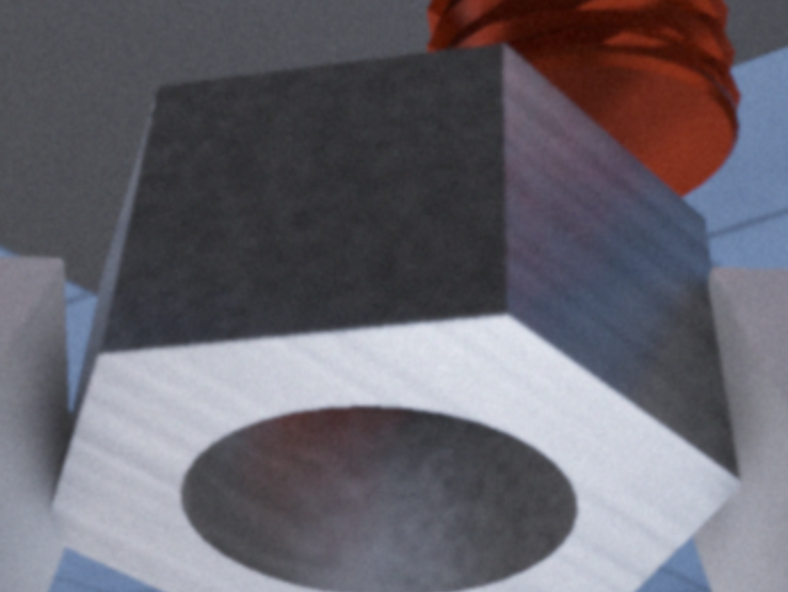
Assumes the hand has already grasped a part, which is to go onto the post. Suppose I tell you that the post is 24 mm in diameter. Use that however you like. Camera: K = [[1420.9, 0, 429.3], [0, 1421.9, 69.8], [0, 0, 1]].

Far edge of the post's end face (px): (579, 221)

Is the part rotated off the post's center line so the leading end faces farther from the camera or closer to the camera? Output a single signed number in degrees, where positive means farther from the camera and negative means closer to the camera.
9.2

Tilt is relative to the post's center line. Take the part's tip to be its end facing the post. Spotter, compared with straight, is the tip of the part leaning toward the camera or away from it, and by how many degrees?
Away from the camera, 9.2°
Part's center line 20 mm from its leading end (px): (379, 504)
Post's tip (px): (584, 150)
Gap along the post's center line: 8.0 mm
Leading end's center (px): (393, 247)
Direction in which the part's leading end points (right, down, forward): [0.02, -0.71, 0.70]

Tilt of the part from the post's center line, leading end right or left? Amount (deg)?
Right, 0.9 degrees
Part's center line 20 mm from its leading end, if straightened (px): (388, 525)
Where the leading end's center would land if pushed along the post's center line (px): (394, 153)

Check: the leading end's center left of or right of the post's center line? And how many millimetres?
Left, 14.3 mm
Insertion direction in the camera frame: [0.00, -0.82, 0.58]
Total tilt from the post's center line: 9.2 degrees
